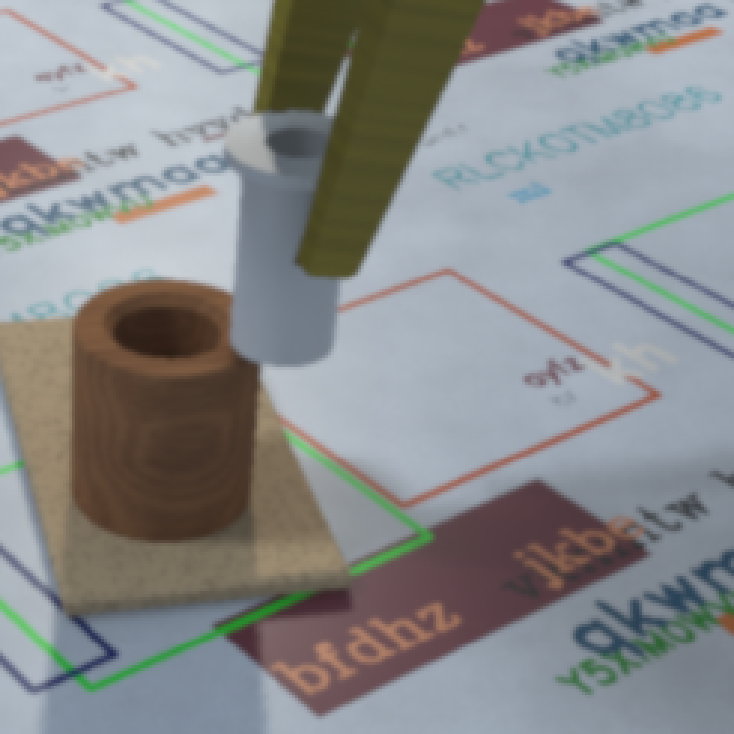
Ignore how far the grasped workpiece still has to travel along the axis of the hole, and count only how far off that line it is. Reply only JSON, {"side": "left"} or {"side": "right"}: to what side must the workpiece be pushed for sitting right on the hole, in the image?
{"side": "left"}
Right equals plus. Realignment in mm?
-17.6 mm
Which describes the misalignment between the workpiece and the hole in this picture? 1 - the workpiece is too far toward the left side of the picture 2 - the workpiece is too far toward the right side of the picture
2
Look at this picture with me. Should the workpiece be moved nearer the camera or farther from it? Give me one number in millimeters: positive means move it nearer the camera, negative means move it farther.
-5.5 mm
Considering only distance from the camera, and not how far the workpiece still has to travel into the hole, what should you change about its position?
Move it farther from the camera
